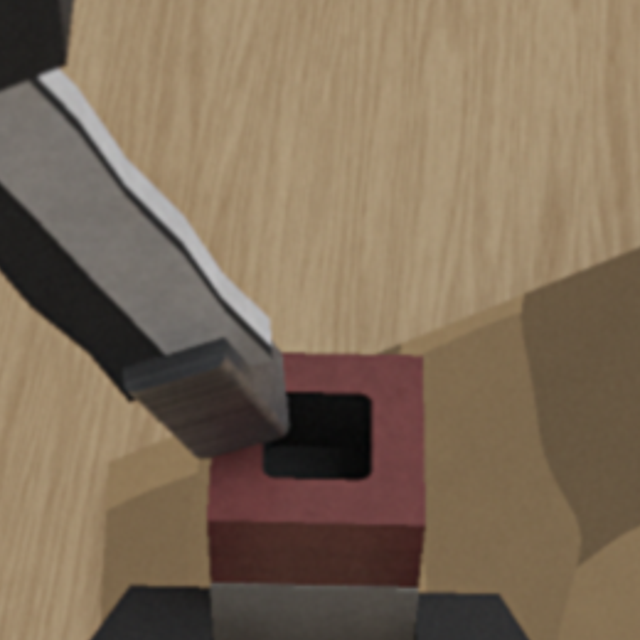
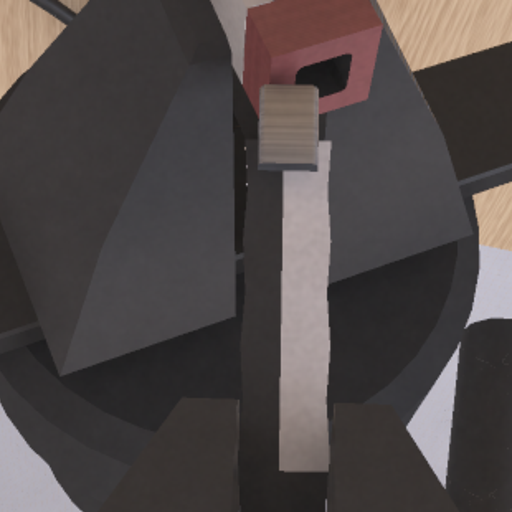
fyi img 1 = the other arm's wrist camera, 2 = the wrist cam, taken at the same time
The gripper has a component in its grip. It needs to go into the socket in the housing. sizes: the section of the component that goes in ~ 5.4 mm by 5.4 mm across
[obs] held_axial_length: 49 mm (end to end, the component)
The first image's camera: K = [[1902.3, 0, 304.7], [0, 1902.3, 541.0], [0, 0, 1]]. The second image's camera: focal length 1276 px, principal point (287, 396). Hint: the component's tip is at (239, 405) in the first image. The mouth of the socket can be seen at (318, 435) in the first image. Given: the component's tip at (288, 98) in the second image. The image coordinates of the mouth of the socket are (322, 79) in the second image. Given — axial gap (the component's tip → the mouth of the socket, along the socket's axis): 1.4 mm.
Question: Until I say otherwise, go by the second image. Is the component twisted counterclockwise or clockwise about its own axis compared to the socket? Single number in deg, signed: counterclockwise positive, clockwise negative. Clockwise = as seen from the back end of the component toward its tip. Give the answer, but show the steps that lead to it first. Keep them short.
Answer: Across its tip, its midline runs from (259, 97) to (317, 98)
Matched to the socket, that would run from (259, 96) to (317, 100)
So it's rolled about 5° counterclockwise
=> +5
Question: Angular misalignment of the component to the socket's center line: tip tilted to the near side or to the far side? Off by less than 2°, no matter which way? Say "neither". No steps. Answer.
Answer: neither
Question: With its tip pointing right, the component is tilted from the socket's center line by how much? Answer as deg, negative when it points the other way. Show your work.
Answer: Tip at (288, 98)
30 mm back along its center line: (284, 409)
If it were straight, that would be at (426, 369)
The difference has a component of 145.9 px left
At about 11.57 px/mm, that's 145.9 / 11.57 = 12.6 mm
Its back end leans asin(12.6 / 30) = 25° that way, so its tip points right
=> +25
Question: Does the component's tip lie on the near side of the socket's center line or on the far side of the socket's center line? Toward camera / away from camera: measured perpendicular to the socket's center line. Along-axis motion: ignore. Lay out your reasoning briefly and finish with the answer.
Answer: The second image: tip at (288, 98), socket at (322, 79)
The first image: tip at (239, 405), socket at (318, 435)
Let g be the gap along the axis, d the offset away from the second image's camera, and s the offset to the right in the second image
s ≈ -3.6 mm
In the second image it looks 0.0 mm out along the axis: 0.85 g + 0.53 d + 0.01 s = 0.0
In the first image it looks 1.4 mm out along the axis: 0.6 g - 0.74 d + 0.29 s = 1.4
Solving: g = 1.4 mm, d = -2.2 mm
=> Near side
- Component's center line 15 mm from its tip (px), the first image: (102, 257)
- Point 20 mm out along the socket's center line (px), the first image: (324, 157)
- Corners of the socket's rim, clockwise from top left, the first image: (264, 390), (373, 393), (373, 481), (261, 478)
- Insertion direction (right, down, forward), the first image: [-0.01, 0.56, 0.83]
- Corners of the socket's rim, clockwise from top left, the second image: (296, 68), (353, 51), (346, 90), (292, 106)
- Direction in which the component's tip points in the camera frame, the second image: [0.01, -0.97, 0.26]
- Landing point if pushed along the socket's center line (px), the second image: (282, 86)
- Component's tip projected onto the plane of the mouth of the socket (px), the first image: (240, 421)
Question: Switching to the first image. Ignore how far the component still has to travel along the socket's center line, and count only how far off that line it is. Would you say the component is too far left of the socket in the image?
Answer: Yes
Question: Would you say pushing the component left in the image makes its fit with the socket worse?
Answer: Yes
